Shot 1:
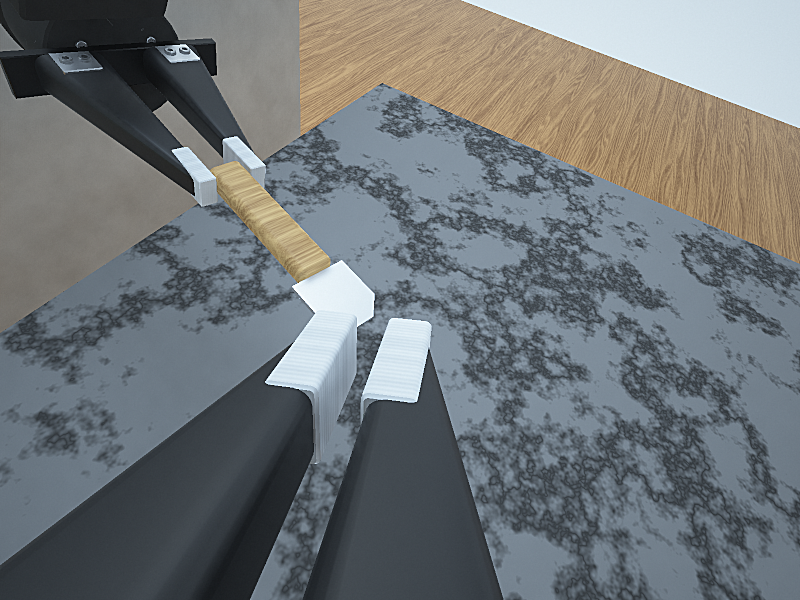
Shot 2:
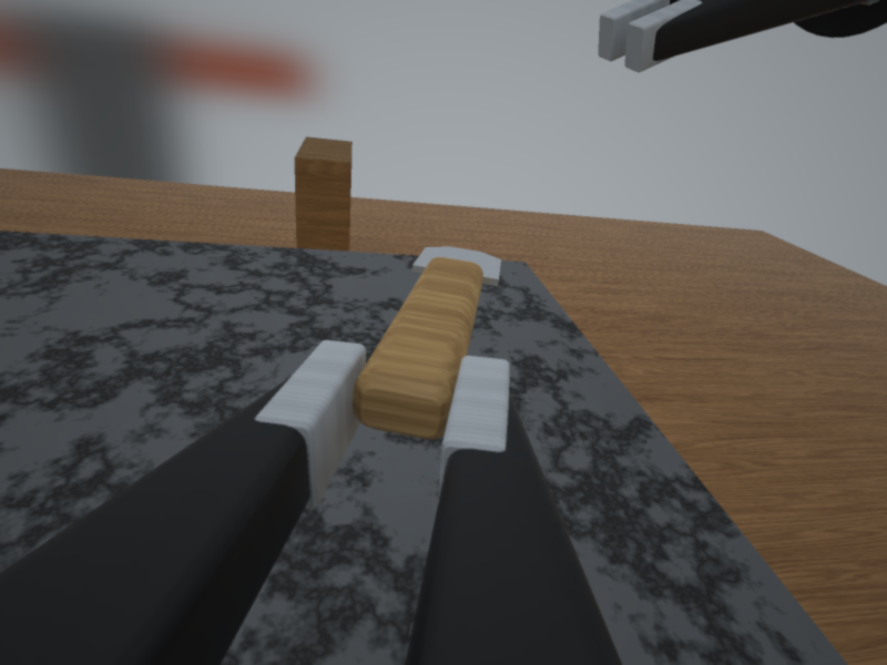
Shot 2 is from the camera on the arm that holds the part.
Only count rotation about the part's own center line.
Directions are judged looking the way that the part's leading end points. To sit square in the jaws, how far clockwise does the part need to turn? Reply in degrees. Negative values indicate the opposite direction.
-4
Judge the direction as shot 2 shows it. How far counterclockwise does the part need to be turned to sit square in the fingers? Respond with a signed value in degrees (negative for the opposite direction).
+4
